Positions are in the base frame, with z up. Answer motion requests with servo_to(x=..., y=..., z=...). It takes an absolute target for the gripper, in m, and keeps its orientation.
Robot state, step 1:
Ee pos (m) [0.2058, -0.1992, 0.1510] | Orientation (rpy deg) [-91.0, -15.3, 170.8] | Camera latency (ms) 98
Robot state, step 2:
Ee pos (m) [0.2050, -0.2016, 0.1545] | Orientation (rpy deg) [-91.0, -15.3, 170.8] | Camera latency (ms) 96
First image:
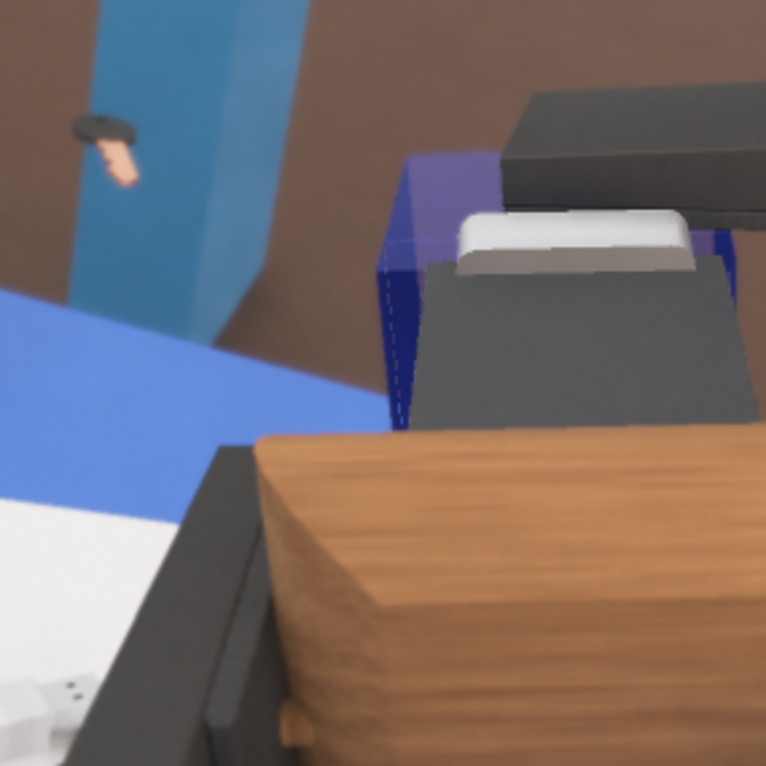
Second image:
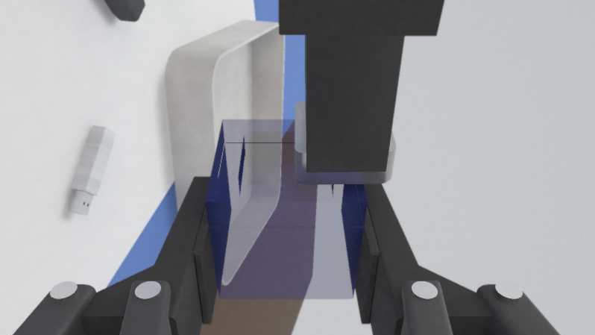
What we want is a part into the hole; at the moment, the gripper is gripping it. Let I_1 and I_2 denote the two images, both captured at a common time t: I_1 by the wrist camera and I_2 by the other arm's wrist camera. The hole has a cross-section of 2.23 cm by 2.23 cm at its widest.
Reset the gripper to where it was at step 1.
servo_to(x=0.2058, y=-0.1992, z=0.1510)

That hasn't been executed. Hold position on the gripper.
servo_to(x=0.2050, y=-0.2016, z=0.1545)

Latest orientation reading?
[-91.0, -15.3, 170.8]
